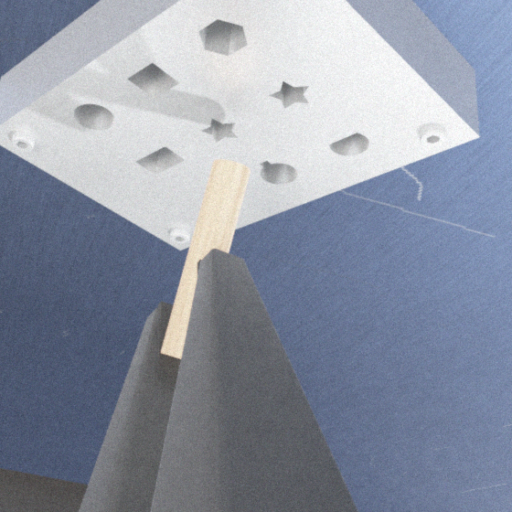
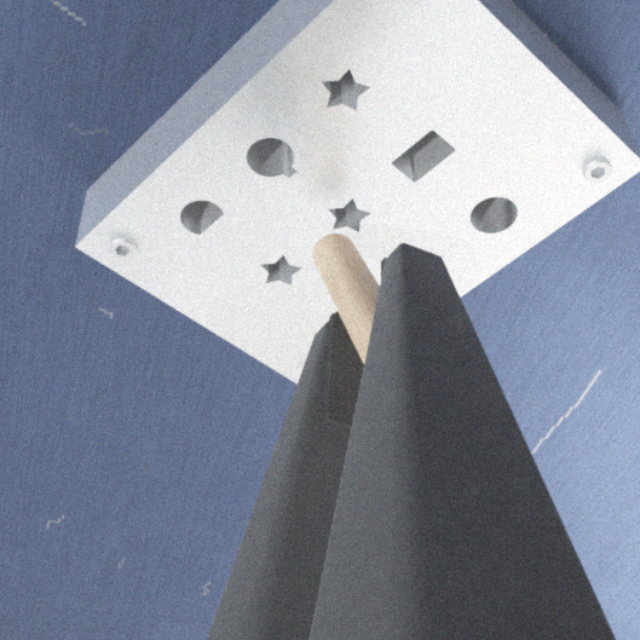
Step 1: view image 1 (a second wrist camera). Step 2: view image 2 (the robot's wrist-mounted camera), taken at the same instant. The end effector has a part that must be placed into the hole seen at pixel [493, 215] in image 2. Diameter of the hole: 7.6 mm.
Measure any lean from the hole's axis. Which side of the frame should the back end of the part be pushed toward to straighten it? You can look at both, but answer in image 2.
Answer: Left
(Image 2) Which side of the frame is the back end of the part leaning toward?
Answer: Right
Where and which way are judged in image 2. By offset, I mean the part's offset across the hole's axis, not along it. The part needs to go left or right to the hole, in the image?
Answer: Right
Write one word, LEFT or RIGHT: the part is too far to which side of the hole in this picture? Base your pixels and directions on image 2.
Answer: LEFT
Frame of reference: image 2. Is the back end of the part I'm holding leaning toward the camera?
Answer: Yes.
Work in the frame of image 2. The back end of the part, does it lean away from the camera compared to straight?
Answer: No
